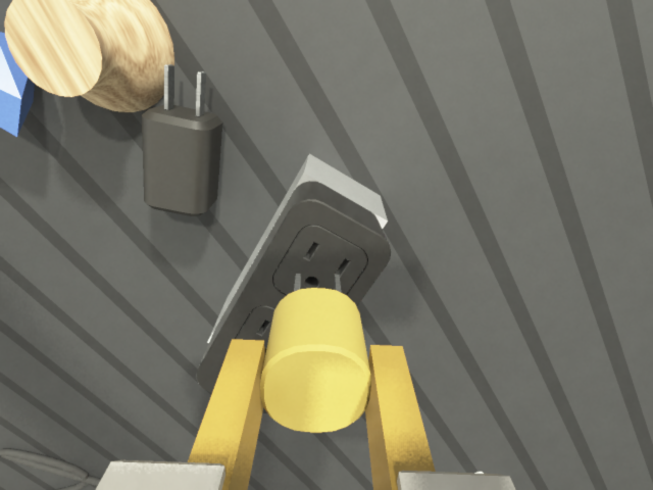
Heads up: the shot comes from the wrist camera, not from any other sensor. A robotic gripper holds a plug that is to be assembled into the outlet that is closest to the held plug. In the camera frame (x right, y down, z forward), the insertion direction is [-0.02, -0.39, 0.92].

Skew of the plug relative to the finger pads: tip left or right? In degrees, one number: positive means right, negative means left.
-1

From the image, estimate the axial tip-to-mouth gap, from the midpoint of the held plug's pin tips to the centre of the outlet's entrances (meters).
0.0103

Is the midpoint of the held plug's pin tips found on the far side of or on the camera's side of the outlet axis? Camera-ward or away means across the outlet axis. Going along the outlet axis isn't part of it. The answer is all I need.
far side

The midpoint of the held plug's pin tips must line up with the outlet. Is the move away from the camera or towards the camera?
towards

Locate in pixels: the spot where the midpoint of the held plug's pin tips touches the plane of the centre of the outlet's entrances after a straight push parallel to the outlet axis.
(316, 280)

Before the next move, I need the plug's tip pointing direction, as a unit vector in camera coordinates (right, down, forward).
[-0.02, -0.39, 0.92]

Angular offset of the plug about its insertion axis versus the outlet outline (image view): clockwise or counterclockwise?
counterclockwise

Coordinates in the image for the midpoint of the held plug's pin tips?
(316, 295)

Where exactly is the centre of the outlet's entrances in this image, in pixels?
(319, 270)
